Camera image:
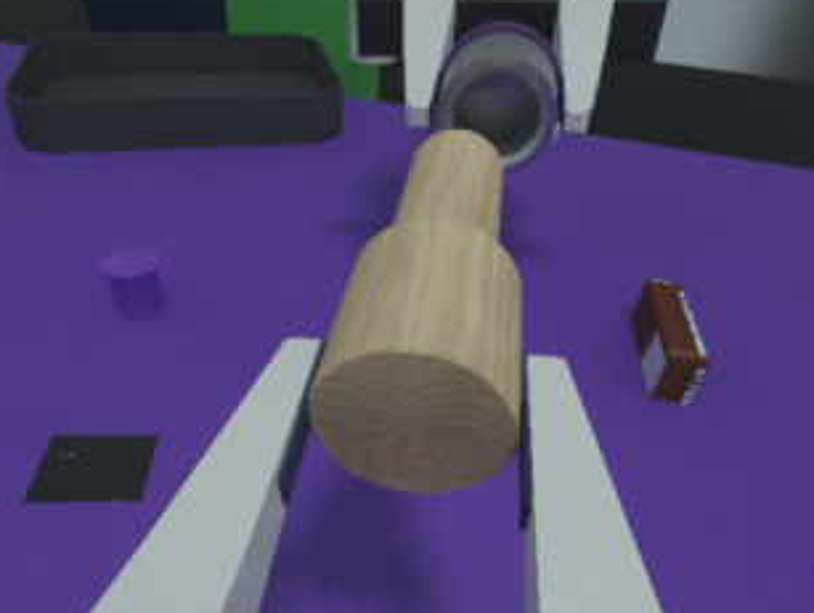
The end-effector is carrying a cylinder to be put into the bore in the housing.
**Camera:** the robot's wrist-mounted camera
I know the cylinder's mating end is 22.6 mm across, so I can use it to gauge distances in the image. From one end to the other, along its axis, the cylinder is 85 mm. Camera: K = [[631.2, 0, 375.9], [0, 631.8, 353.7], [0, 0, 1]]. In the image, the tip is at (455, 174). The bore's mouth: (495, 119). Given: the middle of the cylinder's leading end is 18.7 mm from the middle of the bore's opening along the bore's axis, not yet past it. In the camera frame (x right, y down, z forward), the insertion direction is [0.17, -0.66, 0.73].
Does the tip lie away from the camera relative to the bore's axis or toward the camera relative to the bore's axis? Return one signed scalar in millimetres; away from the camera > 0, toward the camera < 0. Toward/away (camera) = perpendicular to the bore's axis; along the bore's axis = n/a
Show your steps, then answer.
Tip at (455, 174), bore at (495, 119)
Gap along the axis ≈ 18.7 mm
Pushed straight in, it lands at (461, 142)
Its miss has a component of 25.9 px away from the camera
Scale that way ≈ 3.72 px/mm
Offset = 25.9 / 3.72 = 7.0 mm
So: +7.0
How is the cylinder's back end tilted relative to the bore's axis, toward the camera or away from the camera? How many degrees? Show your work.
Tip at (455, 174)
50 mm back along its center line: (434, 293)
If it were straight, that would be at (434, 293)
The difference has a component of 0.0 px toward the camera
At about 4.25 px/mm, that's 0.0 / 4.25 = 0.0 mm
Its back end leans asin(0.0 / 50) = 0° that way
So: 0 degrees
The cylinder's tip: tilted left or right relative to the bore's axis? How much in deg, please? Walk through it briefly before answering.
Tip at (455, 174)
50 mm back along its center line: (434, 293)
If it were straight, that would be at (434, 293)
The difference has a component of 0.0 px left
At about 5.28 px/mm, that's 0.0 / 5.28 = 0.0 mm
Its back end leans asin(0.0 / 50) = 0° that way
So: 0 degrees
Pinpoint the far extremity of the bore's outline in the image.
(489, 161)
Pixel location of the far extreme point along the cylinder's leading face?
(451, 214)
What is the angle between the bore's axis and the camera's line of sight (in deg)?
22 degrees
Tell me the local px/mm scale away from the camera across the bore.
3.8
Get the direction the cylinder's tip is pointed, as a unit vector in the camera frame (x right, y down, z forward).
[0.17, -0.66, 0.73]
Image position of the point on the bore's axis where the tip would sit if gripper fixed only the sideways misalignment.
(492, 150)
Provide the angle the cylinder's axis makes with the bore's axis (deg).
0 degrees
